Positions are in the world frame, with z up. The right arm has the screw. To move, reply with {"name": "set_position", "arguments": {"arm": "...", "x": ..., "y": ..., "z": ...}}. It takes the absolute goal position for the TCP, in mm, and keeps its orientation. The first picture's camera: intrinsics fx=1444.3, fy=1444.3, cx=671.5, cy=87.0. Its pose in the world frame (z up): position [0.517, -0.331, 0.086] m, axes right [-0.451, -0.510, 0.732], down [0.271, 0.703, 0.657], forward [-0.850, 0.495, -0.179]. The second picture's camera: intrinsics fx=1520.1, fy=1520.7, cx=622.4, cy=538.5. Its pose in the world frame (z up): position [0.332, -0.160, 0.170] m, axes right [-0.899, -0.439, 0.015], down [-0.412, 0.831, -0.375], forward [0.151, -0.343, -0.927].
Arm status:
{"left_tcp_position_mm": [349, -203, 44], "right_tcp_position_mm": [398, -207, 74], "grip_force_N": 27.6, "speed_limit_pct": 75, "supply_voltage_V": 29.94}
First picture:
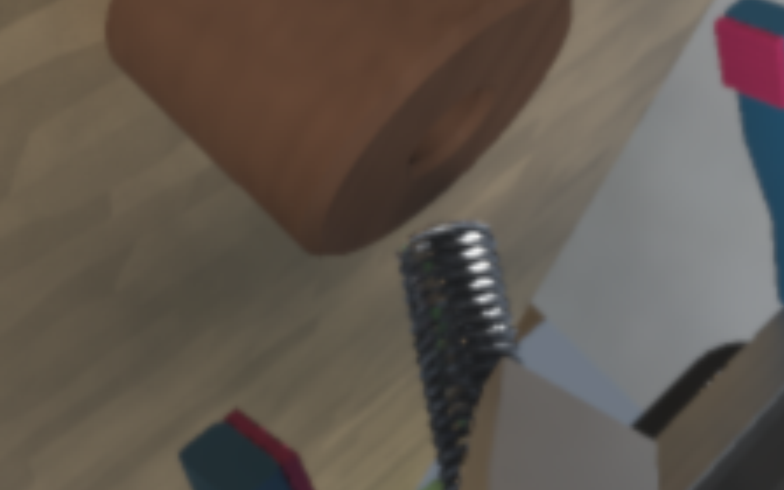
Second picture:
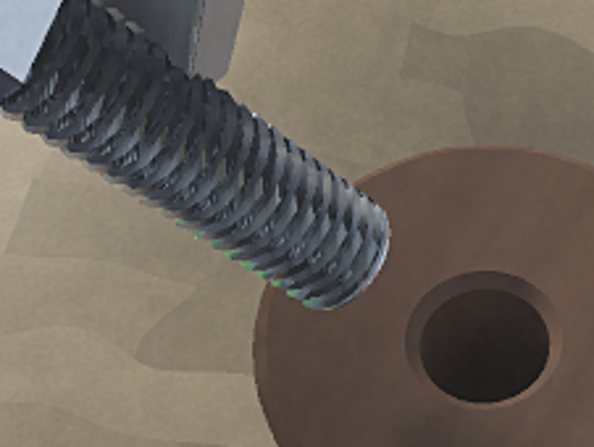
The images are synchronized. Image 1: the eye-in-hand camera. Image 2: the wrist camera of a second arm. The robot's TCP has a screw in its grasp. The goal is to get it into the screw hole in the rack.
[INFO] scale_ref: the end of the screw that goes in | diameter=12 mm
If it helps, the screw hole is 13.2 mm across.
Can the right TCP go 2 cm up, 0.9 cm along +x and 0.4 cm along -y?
{"name": "set_position", "arguments": {"arm": "right", "x": 407, "y": -211, "z": 94}}
